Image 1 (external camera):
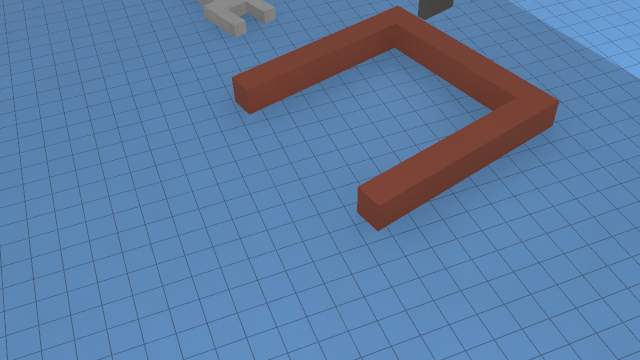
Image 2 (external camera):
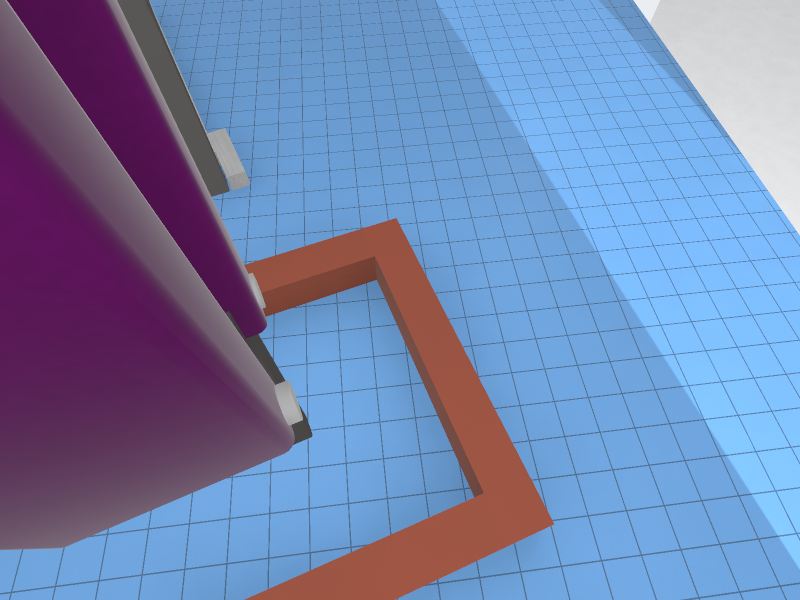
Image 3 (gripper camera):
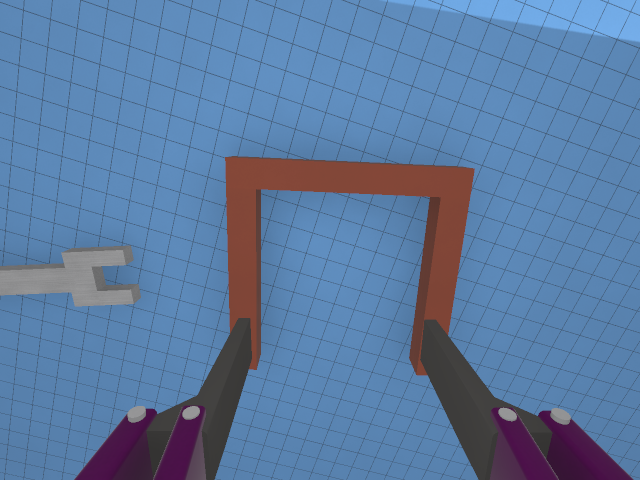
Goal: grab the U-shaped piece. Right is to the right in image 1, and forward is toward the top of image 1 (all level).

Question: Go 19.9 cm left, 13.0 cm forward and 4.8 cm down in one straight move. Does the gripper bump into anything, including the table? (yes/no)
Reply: no
